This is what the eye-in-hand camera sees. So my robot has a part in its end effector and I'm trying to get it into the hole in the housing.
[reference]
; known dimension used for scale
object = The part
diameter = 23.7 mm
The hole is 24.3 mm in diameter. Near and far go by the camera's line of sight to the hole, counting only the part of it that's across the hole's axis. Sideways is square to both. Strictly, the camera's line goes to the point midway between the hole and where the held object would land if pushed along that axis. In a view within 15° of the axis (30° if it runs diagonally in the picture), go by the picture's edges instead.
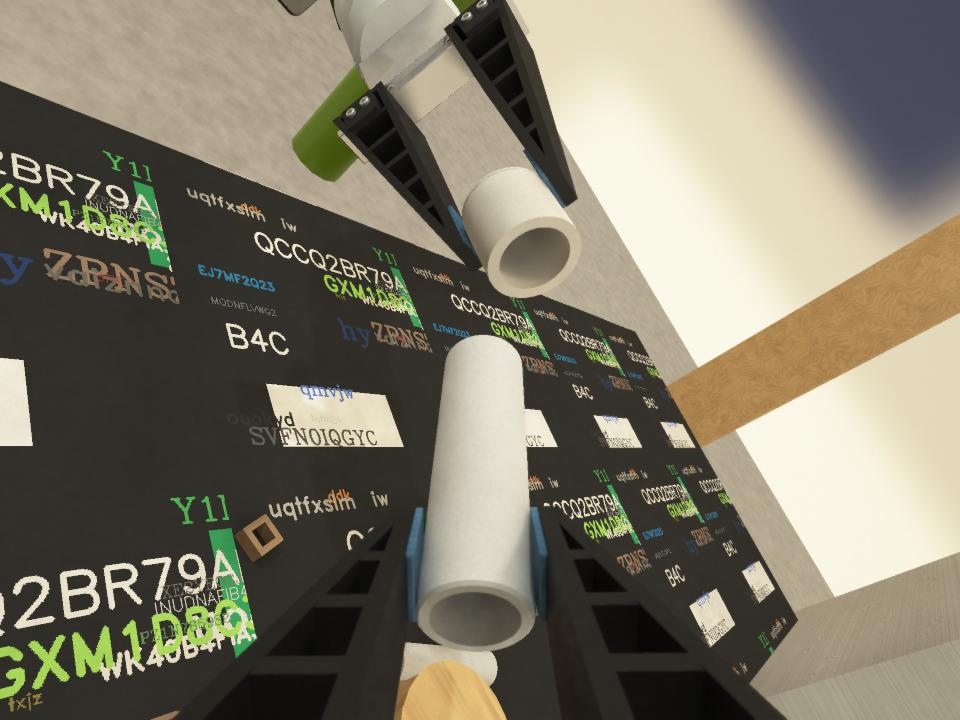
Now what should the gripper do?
Tilt the part's back end 12° to the right and 19° further from the camera, pivoting on its leading end. Move the part 29.7 mm to the right and 6.4 mm nearer to the camera. Then guide it straight in.
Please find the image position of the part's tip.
(483, 367)
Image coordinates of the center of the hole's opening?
(535, 259)
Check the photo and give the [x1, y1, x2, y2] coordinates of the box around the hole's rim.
[499, 227, 570, 288]
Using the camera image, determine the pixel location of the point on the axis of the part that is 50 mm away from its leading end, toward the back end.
(479, 487)
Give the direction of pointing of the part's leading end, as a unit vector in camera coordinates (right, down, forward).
[0.02, -0.57, 0.82]
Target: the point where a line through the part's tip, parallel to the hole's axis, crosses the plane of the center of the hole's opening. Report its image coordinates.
(460, 312)
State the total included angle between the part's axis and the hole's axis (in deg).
22°
